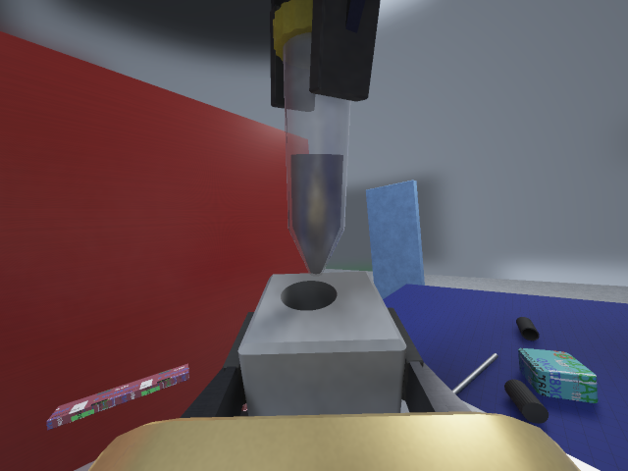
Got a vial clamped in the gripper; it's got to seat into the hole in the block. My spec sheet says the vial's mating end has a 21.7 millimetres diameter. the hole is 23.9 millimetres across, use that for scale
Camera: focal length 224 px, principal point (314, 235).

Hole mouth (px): (308, 293)
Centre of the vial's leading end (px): (315, 273)
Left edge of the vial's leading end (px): (309, 273)
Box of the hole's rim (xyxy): [280, 280, 337, 310]
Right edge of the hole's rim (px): (336, 292)
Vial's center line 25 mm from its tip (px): (316, 213)
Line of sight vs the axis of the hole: 60 degrees
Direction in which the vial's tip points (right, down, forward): [-0.01, 0.96, 0.29]
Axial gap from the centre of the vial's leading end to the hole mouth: 9.6 mm
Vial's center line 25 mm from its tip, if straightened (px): (313, 213)
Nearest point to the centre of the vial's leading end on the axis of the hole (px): (307, 273)
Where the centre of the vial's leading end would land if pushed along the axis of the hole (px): (316, 293)
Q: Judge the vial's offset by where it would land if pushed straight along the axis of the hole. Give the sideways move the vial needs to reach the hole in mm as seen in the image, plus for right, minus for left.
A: -3.3 mm
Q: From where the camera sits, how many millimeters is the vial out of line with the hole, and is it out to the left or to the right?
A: 3.3 mm, to the right
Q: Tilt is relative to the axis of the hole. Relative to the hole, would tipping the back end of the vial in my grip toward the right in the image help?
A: No
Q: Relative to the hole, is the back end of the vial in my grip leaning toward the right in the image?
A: Yes
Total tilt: 3 degrees
